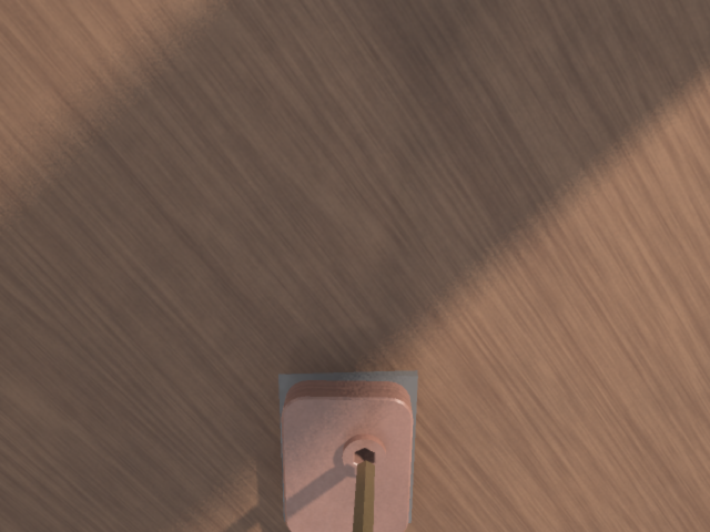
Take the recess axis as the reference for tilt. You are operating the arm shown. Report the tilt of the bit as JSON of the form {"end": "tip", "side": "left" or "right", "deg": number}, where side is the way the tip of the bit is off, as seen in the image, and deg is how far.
{"end": "tip", "side": "right", "deg": 2}
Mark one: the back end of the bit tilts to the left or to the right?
left
